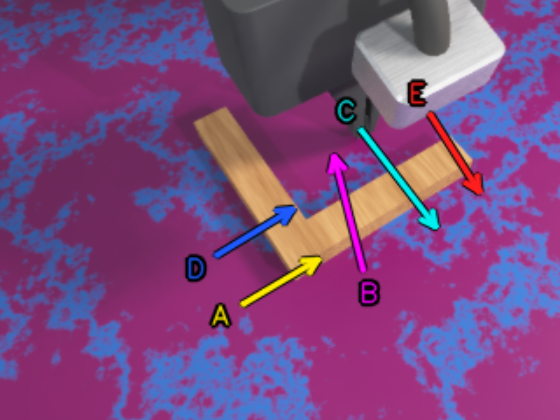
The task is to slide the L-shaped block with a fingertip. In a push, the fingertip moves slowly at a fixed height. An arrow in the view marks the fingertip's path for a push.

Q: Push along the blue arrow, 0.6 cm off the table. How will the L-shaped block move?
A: It slides along with almost no turn.
